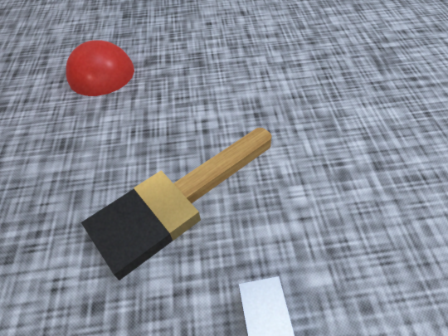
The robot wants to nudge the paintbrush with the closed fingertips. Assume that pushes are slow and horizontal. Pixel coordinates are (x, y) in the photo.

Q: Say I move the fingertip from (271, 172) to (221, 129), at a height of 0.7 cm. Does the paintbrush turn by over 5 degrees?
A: Yes.
